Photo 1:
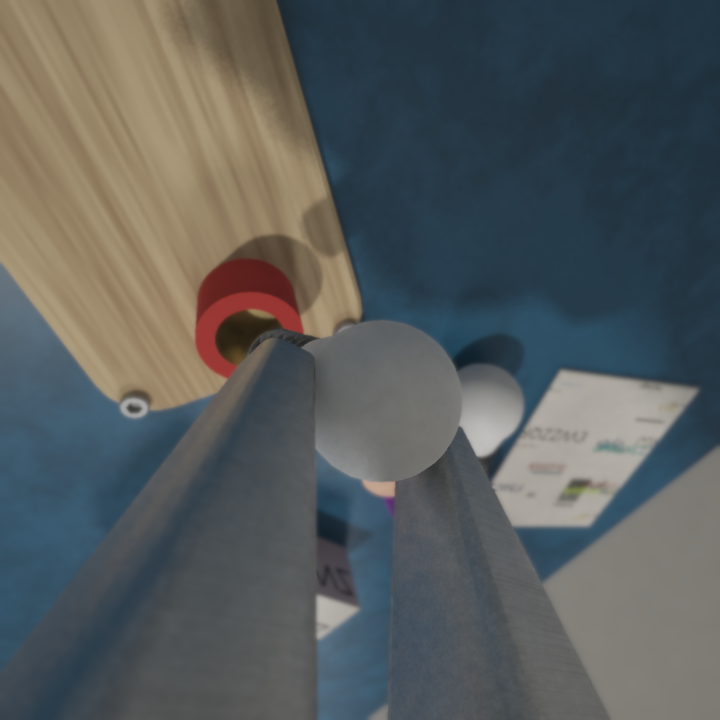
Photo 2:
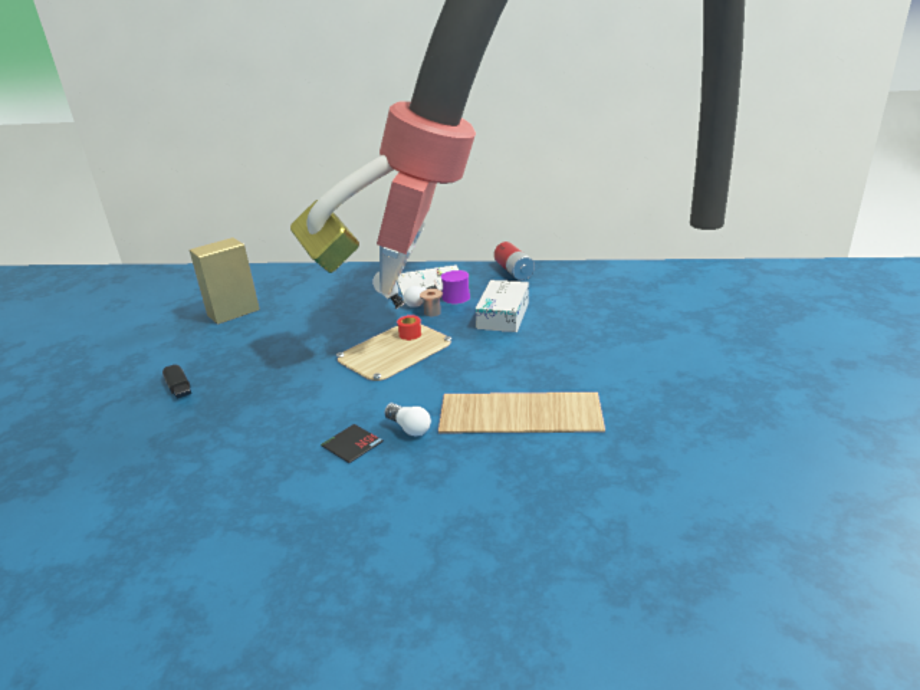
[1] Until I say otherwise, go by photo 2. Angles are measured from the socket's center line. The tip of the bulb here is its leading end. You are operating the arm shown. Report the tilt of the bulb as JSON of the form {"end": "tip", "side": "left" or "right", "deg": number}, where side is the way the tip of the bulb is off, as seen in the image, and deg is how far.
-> {"end": "tip", "side": "right", "deg": 26.8}
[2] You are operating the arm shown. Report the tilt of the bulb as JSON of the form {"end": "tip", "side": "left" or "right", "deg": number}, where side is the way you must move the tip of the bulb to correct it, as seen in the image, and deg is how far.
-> {"end": "tip", "side": "left", "deg": 26.8}
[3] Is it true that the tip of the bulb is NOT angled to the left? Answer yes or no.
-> yes
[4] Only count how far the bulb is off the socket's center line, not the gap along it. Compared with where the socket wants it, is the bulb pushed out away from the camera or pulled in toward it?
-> Pushed out
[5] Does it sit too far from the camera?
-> Yes.
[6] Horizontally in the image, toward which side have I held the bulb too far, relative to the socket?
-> The left.
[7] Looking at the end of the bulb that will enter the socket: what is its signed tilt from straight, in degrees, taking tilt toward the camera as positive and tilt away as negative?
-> 23.0°
